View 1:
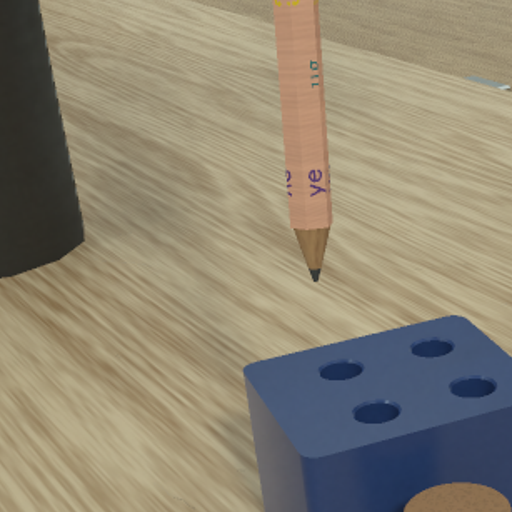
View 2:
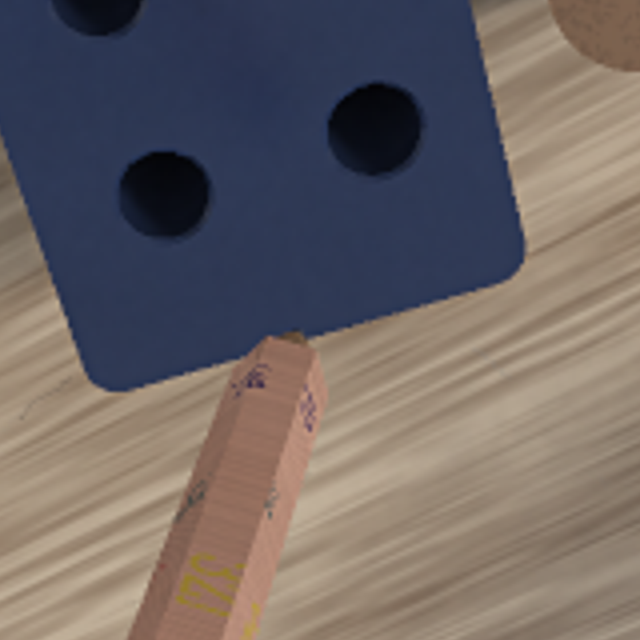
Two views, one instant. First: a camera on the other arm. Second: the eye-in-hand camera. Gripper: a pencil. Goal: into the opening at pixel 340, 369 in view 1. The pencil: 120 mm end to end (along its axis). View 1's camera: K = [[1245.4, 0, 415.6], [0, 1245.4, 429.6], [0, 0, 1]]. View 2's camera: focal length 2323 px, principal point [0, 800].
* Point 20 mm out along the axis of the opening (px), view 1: [331, 283]
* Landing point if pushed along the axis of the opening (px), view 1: [329, 397]
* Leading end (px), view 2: [297, 333]
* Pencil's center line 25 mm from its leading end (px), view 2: [257, 448]
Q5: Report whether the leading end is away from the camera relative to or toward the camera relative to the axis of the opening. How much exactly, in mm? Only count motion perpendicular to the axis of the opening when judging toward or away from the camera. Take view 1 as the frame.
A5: 12.3 mm toward
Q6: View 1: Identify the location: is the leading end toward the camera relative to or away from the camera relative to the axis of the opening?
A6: Toward
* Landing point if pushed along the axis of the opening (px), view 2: [287, 223]
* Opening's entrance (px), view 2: [163, 197]
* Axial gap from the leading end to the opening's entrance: 25.9 mm
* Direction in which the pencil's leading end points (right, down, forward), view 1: [0.04, 0.94, 0.34]
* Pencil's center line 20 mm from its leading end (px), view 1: [308, 178]
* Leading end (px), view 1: [315, 281]
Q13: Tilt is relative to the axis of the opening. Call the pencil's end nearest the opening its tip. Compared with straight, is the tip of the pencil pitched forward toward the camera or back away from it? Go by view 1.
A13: The tip is pitched forward toward the camera.
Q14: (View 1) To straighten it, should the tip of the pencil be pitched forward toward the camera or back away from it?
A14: The tip should be pitched back away from the camera.
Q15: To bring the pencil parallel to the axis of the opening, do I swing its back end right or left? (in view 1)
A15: Left
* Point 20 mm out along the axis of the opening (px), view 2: [161, 278]
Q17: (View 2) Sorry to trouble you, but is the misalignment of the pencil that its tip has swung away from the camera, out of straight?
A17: Yes
